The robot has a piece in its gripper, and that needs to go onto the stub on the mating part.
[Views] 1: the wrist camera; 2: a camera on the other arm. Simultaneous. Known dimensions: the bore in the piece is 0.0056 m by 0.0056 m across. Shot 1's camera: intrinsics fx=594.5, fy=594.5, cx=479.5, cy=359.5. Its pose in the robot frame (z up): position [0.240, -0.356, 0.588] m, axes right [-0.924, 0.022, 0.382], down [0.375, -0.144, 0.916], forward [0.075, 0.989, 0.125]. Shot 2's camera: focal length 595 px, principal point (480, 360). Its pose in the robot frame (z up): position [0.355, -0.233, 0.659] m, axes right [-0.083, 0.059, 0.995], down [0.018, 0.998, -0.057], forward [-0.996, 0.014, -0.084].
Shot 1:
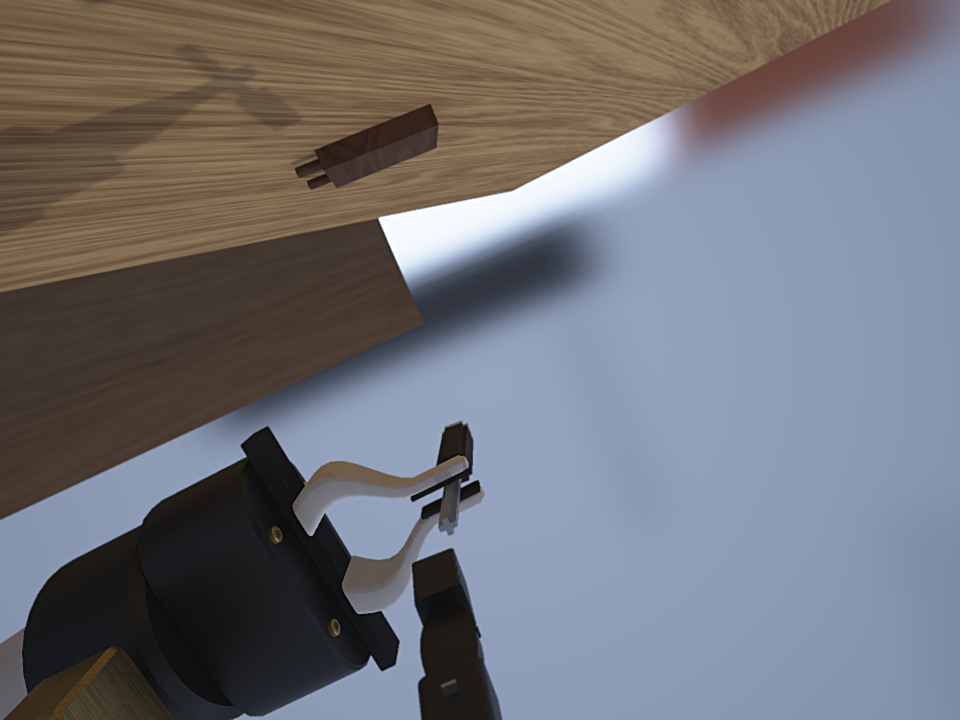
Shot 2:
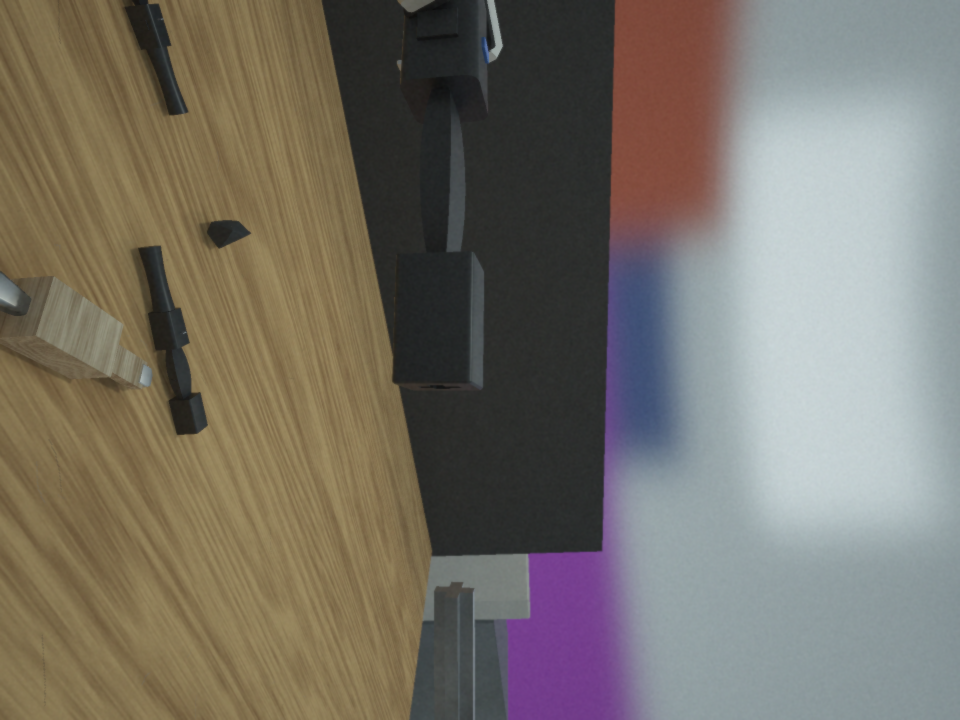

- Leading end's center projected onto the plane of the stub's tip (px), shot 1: (445, 520)
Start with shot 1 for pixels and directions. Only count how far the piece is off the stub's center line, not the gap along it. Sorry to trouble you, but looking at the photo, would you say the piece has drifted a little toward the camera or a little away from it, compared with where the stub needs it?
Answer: toward
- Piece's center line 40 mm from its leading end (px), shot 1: (458, 693)
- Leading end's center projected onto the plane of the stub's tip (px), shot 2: (440, 588)
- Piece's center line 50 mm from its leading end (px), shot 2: (447, 38)
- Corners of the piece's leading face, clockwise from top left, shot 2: (390, 383), (471, 383), (483, 390), (412, 390)
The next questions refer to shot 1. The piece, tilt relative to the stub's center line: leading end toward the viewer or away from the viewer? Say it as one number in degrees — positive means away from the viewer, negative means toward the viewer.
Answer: 4
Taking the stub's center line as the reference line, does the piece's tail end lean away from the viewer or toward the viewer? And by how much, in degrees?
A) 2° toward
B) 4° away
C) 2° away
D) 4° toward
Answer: D
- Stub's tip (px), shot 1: (447, 526)
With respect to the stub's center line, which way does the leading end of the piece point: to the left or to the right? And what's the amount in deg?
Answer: Left, 8°
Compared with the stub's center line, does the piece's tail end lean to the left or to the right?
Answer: Right
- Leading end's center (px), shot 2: (439, 387)
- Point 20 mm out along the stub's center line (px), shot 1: (443, 565)
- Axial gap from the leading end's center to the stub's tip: 27 mm
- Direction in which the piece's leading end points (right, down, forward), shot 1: [-0.15, -0.14, 0.98]
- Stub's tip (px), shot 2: (454, 589)
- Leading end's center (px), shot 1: (439, 574)
